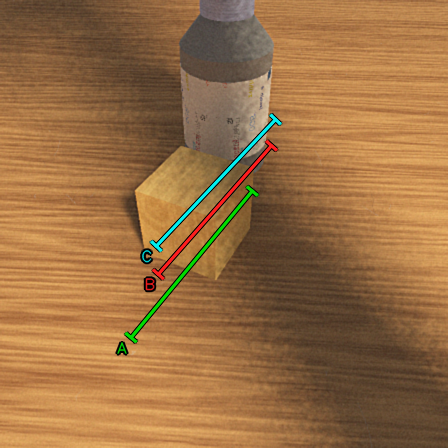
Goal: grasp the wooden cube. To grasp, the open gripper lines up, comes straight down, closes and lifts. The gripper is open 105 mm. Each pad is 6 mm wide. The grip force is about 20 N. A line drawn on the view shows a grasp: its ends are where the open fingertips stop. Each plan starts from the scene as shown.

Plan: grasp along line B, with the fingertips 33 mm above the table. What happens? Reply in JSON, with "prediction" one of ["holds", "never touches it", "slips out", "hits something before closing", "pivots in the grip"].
{"prediction": "holds"}

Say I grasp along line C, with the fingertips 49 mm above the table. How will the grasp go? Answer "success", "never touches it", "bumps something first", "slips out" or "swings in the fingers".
never touches it

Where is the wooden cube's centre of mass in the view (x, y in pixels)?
[197, 211]
